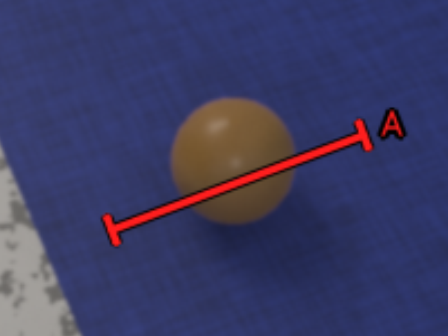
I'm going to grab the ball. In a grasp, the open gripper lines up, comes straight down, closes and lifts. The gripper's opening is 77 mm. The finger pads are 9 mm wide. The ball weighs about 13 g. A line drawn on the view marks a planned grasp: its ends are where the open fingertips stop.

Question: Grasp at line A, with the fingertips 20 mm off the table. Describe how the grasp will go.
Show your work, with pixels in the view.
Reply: Open fingertips: (111, 229) and (363, 135)
Way in: clear.
The fingers overlap it by 14 mm from their tips.
Width at the pads: 31 mm
Once gripped, the pads press on it about 20° from head-on.
Weight: about 13 g
Center of mass: (233, 161), 9 mm horizontally from the middle of where it's gripped
The pads can hold that.
Answer: It's held firmly, and lifts cleanly.
